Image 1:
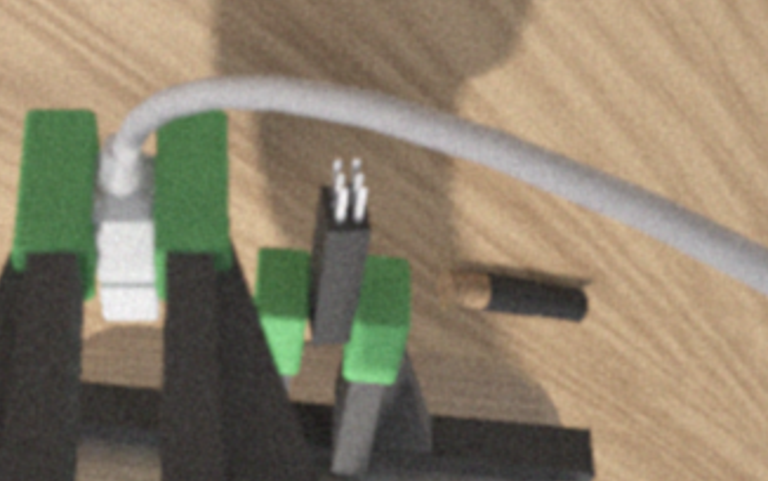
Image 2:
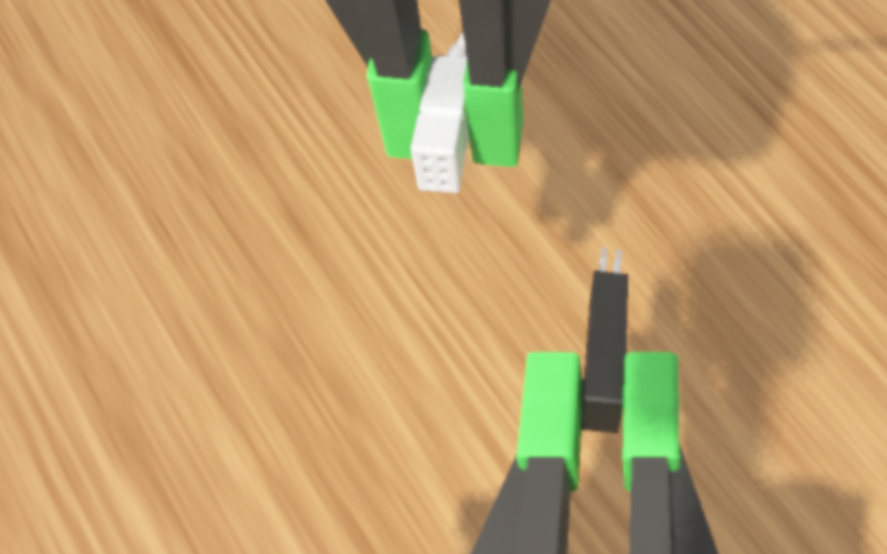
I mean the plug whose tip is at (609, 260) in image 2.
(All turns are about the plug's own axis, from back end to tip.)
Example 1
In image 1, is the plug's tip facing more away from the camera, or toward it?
toward

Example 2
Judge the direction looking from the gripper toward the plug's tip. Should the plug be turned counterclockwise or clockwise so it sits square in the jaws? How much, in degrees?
counterclockwise, 9°

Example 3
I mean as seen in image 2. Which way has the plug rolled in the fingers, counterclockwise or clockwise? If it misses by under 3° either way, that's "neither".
clockwise
